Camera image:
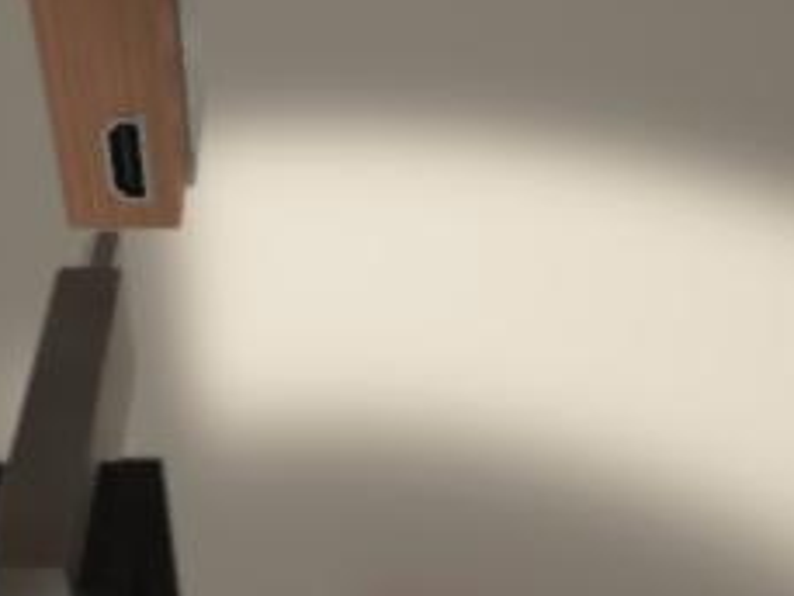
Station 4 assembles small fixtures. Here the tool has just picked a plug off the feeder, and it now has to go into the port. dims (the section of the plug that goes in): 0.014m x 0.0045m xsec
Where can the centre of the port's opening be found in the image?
x=126, y=161
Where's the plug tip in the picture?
x=108, y=270
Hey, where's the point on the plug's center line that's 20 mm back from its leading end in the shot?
x=84, y=386
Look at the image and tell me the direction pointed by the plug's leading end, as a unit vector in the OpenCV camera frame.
[-0.01, -0.62, 0.79]
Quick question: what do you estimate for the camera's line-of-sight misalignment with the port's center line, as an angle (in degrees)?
37
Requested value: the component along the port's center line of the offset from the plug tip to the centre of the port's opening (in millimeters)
32.0
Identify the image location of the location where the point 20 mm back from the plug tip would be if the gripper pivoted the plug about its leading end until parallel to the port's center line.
x=84, y=386
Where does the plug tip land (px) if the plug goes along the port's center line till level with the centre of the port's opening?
x=136, y=130
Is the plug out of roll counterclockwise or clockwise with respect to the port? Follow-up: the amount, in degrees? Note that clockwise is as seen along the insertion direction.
0°
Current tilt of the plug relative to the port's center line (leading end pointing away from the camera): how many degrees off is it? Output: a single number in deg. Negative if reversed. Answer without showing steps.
0
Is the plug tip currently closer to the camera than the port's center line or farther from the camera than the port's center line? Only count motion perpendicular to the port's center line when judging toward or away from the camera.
closer
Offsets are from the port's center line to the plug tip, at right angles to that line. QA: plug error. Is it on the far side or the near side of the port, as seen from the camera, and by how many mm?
Near side, 6.0 mm
